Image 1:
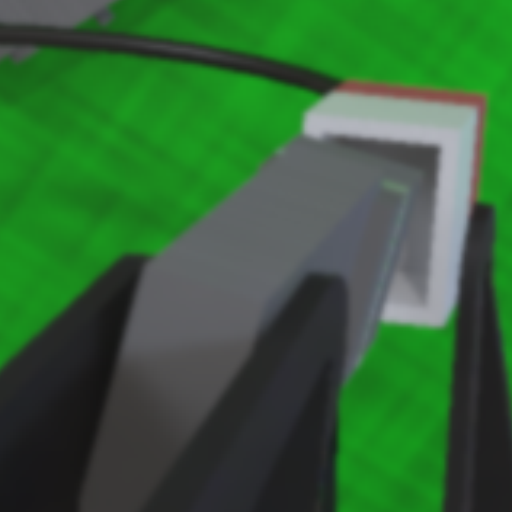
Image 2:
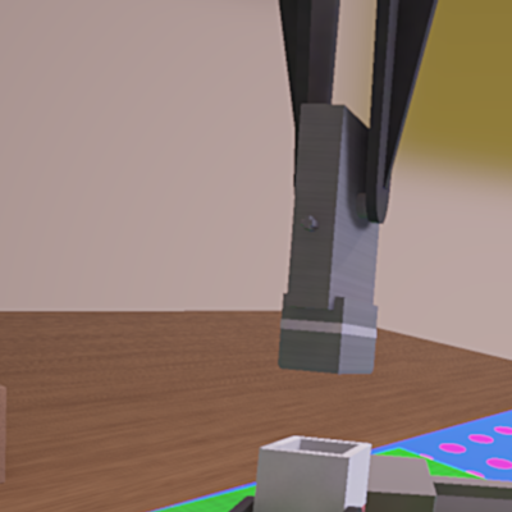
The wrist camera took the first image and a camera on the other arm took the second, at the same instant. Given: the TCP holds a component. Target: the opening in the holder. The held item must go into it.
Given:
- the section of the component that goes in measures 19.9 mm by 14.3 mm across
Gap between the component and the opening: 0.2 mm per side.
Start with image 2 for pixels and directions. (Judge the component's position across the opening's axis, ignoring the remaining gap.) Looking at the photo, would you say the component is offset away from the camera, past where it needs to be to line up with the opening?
Yes
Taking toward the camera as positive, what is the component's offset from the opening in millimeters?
-3 mm
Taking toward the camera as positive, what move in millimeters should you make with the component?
3 mm
